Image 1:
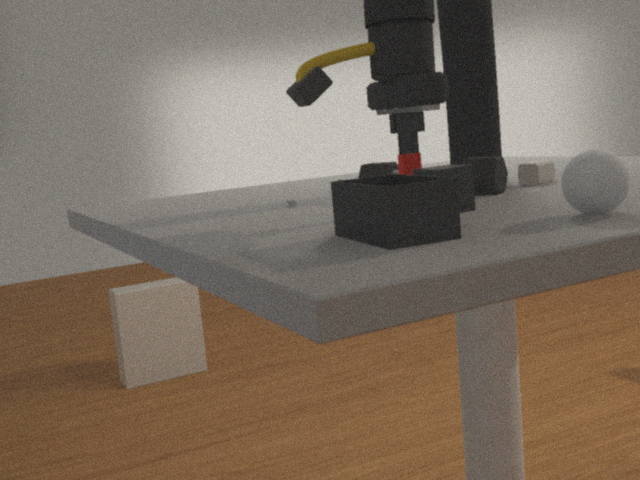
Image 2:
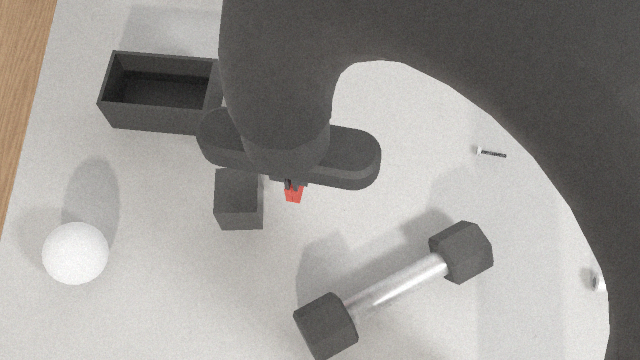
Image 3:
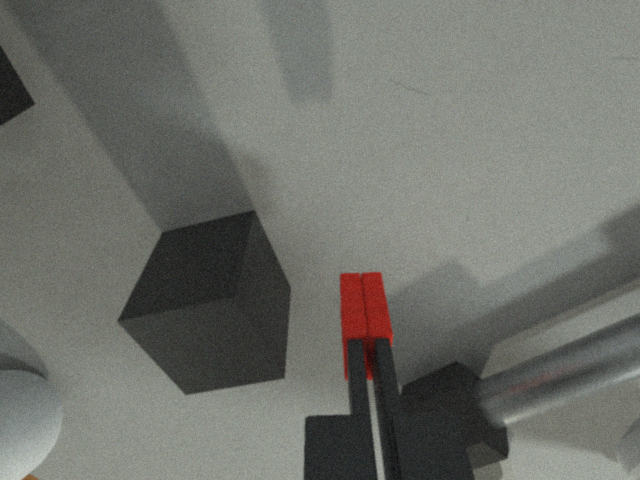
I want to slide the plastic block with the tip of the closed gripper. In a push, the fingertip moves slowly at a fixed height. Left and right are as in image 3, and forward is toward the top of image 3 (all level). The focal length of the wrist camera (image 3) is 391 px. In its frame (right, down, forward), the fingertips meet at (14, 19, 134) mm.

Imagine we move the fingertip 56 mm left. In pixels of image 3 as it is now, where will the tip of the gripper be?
(195, 295)

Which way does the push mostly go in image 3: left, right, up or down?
left

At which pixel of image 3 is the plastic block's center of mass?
(220, 301)

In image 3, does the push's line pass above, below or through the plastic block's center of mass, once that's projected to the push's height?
Above it

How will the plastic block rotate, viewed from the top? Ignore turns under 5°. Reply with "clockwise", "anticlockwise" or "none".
anticlockwise

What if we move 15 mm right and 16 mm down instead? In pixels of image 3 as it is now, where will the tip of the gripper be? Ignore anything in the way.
(396, 263)

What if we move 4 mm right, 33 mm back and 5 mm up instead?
(365, 364)

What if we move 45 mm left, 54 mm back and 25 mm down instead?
(255, 335)

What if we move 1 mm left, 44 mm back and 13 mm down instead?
(348, 343)

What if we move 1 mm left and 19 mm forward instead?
(361, 252)
